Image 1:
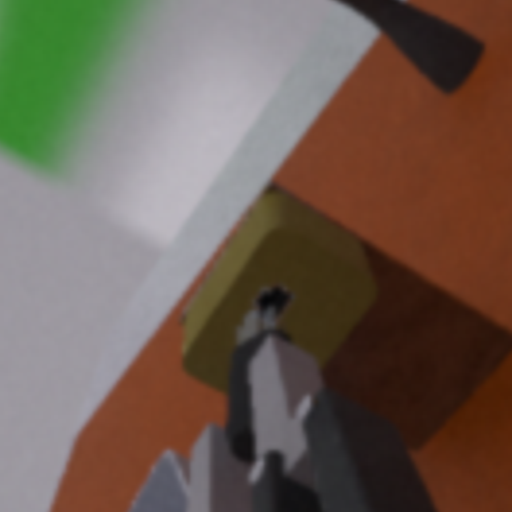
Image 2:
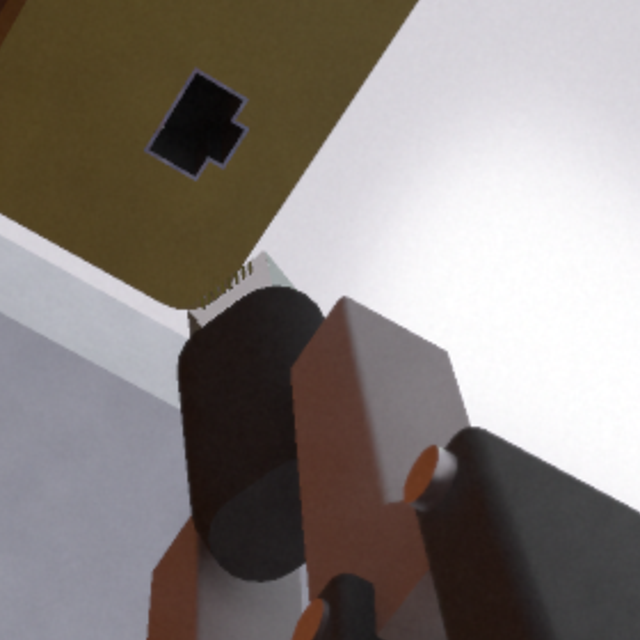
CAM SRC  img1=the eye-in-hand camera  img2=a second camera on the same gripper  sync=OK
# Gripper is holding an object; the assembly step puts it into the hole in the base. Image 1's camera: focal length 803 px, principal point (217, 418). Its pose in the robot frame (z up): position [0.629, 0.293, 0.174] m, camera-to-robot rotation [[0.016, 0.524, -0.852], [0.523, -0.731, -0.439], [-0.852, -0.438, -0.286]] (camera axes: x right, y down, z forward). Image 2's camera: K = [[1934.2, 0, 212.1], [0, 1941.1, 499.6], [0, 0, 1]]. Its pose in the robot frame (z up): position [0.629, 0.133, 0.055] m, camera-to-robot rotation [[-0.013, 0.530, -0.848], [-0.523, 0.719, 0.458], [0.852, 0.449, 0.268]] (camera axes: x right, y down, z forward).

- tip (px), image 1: (262, 325)
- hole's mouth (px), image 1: (274, 304)
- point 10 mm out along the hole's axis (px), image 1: (275, 318)
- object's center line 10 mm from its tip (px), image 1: (262, 343)
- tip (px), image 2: (242, 298)
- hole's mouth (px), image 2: (195, 125)
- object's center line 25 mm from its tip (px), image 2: (258, 387)
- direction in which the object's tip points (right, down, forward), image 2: [-0.06, -0.47, 0.88]
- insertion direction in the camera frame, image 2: [-0.01, -0.50, 0.87]
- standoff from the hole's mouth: 34 mm
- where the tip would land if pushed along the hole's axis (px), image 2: (236, 195)
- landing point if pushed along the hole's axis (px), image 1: (258, 276)
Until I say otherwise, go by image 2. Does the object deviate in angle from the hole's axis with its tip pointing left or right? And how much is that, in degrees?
3° left
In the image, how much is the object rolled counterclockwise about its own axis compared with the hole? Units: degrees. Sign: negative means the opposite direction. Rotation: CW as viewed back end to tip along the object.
-21
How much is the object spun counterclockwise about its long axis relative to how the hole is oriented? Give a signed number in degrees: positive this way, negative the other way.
-21
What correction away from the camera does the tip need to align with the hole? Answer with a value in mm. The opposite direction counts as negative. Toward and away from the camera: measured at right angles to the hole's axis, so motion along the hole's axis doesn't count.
-10
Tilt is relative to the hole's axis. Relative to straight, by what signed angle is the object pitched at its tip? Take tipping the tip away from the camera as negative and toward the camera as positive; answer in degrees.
-2°
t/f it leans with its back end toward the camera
true
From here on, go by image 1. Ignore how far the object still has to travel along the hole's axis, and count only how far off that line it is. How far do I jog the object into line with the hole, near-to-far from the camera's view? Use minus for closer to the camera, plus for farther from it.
+10 mm
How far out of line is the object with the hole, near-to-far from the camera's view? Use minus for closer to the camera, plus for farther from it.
-10 mm
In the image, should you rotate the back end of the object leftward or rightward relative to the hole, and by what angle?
Rightward, 3°
